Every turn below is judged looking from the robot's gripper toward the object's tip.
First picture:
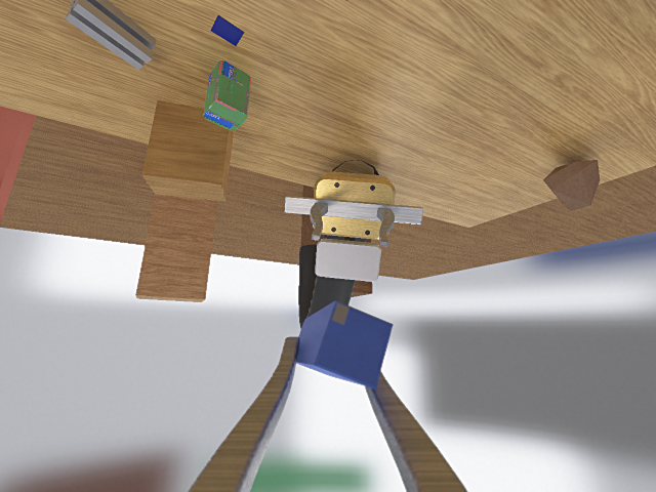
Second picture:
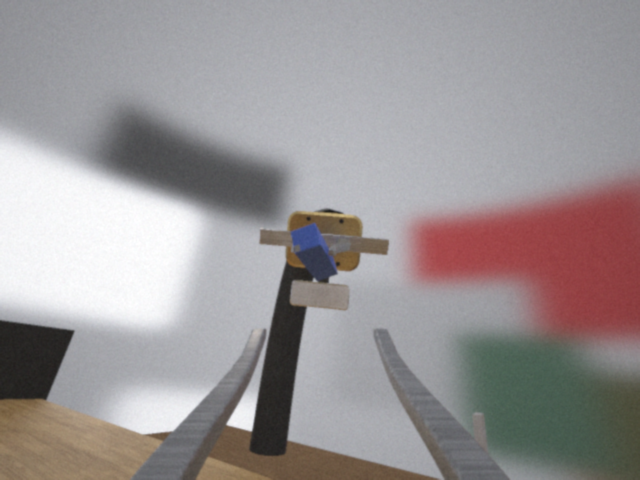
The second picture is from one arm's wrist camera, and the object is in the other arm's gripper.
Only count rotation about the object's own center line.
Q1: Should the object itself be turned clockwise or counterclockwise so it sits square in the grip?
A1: counterclockwise

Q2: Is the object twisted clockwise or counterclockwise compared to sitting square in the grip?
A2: clockwise

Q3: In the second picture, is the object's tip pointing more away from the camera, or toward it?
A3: toward
